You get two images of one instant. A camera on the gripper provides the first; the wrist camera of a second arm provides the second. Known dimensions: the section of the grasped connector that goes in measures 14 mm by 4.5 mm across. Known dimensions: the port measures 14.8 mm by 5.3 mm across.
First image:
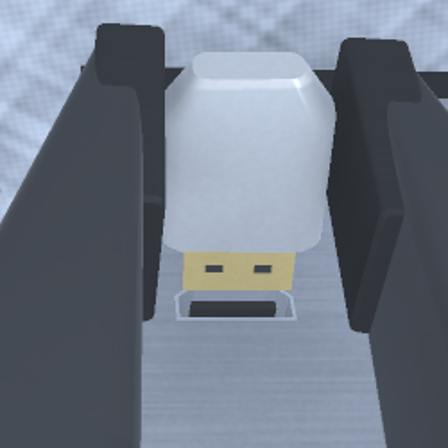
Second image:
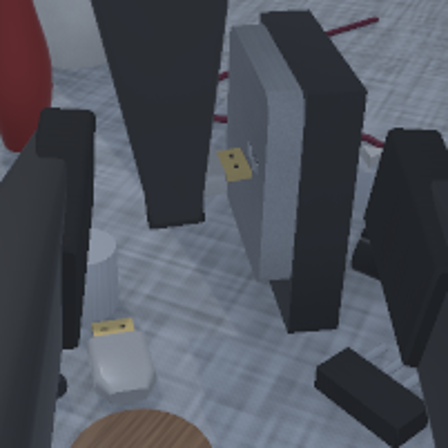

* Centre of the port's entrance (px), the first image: (234, 301)
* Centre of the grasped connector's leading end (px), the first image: (236, 279)
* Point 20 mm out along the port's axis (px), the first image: (255, 197)
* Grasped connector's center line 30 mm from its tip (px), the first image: (247, 97)
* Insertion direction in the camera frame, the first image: [-0.07, 0.72, 0.69]
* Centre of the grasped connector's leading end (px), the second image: (246, 164)
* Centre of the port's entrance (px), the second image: (252, 158)
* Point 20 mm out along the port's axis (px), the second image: (192, 163)
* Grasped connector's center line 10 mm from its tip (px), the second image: (216, 169)
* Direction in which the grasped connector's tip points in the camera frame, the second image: [0.98, -0.18, 0.10]
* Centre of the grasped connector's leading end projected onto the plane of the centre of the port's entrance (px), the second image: (252, 163)
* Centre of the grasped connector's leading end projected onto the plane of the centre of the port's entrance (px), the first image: (234, 288)
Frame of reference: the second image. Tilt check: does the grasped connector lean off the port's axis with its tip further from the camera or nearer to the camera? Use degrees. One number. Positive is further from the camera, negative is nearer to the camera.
1
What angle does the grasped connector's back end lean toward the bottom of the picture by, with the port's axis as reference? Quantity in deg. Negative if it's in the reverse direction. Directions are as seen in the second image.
6
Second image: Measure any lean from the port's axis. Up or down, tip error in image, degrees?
Up 6°
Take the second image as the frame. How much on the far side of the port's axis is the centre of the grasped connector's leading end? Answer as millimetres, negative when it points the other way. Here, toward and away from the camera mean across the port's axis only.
1.3
